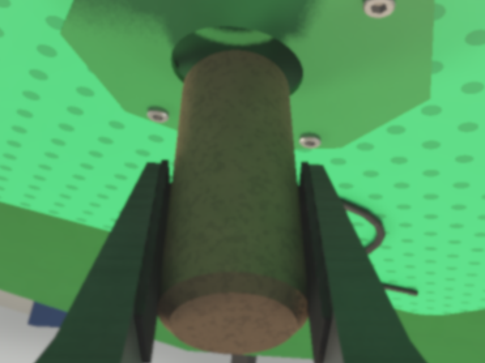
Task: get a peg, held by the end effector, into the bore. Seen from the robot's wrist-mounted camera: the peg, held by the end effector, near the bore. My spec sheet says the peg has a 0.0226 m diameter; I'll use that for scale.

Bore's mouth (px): [236, 70]
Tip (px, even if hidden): [235, 89]
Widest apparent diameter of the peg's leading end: 87 px
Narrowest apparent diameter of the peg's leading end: 69 px
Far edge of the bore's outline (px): [231, 105]
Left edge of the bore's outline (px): [170, 60]
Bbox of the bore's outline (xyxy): [171, 26, 303, 106]
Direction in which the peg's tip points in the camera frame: [0.00, -0.73, 0.68]
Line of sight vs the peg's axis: 38 degrees
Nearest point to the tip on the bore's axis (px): [234, 83]
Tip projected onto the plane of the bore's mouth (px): [237, 76]
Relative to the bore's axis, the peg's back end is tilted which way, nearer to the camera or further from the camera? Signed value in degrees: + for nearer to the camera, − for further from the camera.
19
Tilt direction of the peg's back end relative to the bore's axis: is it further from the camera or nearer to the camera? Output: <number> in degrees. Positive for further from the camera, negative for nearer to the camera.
-19
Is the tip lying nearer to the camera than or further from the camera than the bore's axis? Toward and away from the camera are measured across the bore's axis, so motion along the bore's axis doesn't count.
Further
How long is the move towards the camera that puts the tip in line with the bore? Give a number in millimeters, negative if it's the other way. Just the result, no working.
2
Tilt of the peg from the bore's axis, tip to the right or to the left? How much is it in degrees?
5 degrees left
